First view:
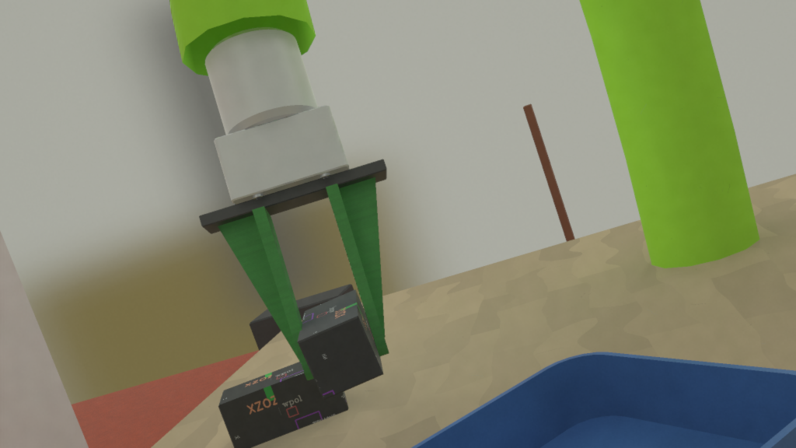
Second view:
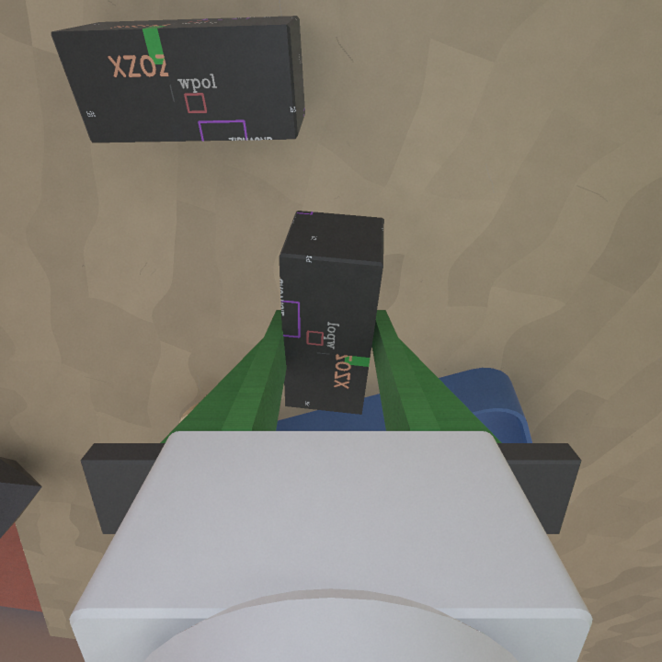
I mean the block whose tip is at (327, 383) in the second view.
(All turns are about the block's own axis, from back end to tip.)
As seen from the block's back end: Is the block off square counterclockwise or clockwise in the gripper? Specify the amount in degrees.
6° clockwise
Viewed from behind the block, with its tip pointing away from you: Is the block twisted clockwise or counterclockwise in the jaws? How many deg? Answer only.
6° clockwise
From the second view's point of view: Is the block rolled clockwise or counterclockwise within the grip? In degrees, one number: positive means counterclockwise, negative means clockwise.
-6
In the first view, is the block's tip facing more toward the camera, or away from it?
toward
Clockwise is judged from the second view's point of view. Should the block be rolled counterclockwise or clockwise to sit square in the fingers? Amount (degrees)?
6° counterclockwise
